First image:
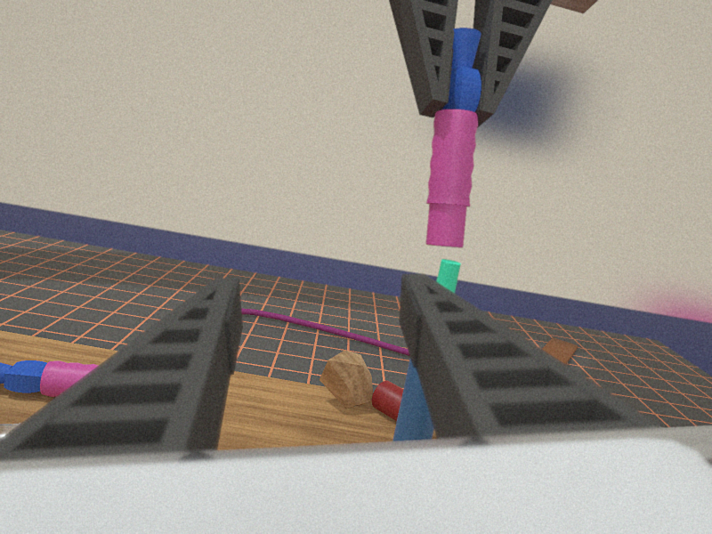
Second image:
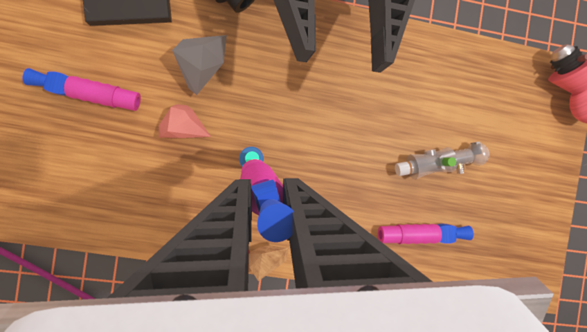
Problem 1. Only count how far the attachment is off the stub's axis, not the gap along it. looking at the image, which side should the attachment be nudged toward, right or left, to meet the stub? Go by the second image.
left
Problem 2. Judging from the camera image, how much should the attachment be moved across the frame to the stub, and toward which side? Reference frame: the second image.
1.2 mm toward the left
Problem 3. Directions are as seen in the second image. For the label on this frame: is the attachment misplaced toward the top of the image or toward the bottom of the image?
Bottom
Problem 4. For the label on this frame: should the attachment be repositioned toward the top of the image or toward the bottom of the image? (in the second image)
Top
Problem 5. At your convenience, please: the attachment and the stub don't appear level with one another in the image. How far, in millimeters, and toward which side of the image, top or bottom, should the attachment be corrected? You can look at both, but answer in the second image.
Toward the top, 6.8 mm
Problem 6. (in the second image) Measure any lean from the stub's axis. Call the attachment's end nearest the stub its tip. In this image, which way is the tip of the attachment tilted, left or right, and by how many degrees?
Left, 4 degrees
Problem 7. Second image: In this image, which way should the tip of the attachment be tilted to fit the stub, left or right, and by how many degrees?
Right, 4 degrees
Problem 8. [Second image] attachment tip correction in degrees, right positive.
4
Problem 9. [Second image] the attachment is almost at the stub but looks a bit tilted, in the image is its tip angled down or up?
its tip is angled up.
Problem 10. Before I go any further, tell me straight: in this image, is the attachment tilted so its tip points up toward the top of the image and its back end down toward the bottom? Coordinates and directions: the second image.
Yes
